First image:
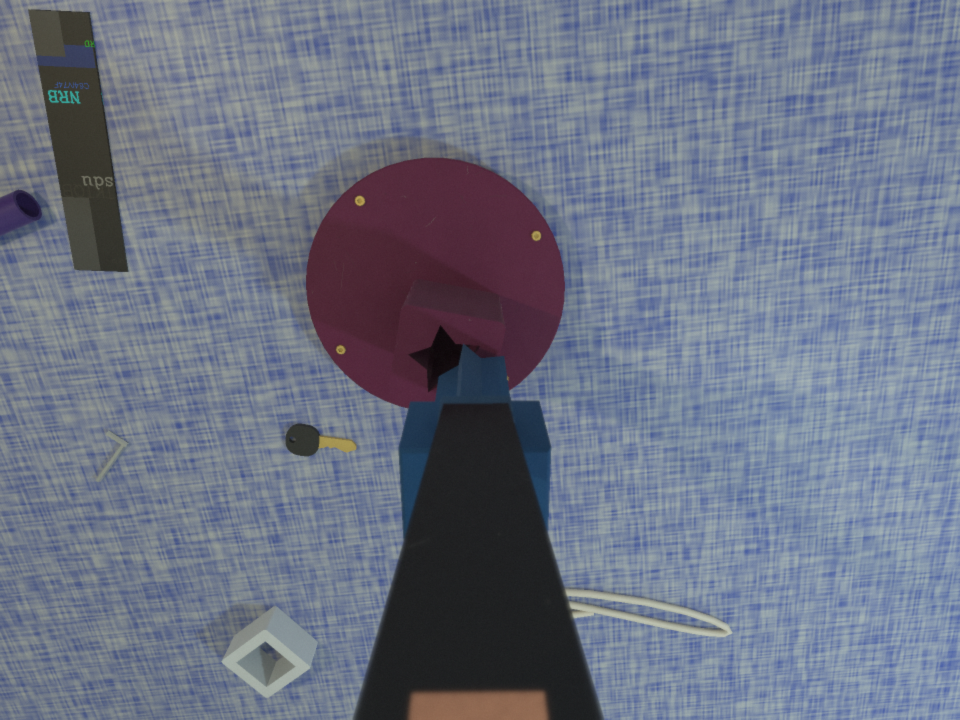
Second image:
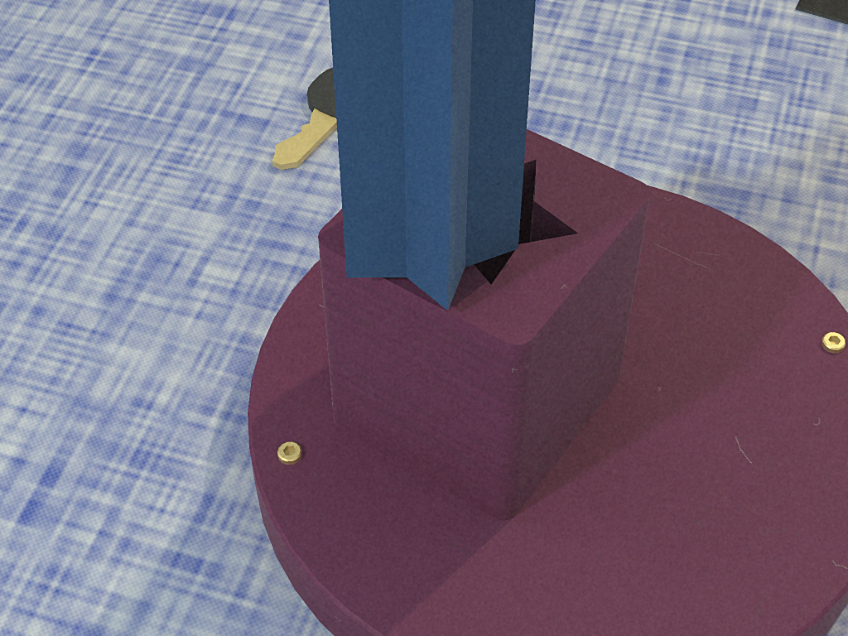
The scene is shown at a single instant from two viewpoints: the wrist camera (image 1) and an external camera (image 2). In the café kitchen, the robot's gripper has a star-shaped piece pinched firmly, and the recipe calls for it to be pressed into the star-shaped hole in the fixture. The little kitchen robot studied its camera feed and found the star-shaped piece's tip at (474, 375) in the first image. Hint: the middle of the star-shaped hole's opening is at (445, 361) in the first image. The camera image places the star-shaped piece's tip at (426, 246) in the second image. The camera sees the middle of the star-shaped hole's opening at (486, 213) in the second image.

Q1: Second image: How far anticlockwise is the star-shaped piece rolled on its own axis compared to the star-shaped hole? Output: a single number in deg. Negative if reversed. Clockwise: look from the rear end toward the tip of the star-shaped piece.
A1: 11

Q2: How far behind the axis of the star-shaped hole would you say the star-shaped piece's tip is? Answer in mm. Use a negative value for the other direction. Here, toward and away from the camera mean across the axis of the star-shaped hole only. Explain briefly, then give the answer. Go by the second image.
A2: The second image: tip at (426, 246), star-shaped hole at (486, 213)
The first image: tip at (474, 375), star-shaped hole at (445, 361)
Let g be the gap along the axis, d the offset away from the second image's camera, and s the offset to the right in the second image
s ≈ -10.3 mm
In the second image it looks -6.1 mm out along the axis: 0.69 g + 0.72 d + 0.02 s = -6.1
In the first image it looks 13.4 mm across the axis (right is positive): -0.87 d - 0.5 s = 13.4
Solving: g = 1.4 mm, d = -9.5 mm
Answer: -9.5

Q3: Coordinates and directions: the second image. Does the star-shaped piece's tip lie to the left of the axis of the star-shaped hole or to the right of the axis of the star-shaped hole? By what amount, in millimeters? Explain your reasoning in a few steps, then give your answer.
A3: Tip at (426, 246), star-shaped hole at (486, 213)
Gap along the axis ≈ 1.4 mm
Pushed straight in, it lands at (426, 252)
Its miss has a component of 58.6 px to the left
Scale that way ≈ 5.7 px/mm
Offset = 58.6 / 5.7 = 10.3 mm
Answer: left, 10.3 mm

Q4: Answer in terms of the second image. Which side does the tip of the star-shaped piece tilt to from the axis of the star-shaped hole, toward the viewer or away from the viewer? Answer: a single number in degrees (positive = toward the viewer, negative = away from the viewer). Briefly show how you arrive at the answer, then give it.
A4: If it were straight, the star-shaped piece would be seen about 43° from end-on
It's seen about 43° from end-on
Its rear end leans 43 - 43 = 0°
Answer: 0
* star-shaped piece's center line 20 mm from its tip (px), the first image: (474, 392)
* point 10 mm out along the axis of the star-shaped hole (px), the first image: (444, 369)
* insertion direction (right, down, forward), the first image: [-0.01, -0.33, 0.94]
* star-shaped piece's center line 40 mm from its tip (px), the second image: (426, 68)
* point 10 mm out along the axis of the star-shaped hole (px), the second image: (488, 173)
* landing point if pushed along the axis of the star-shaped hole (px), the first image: (474, 374)
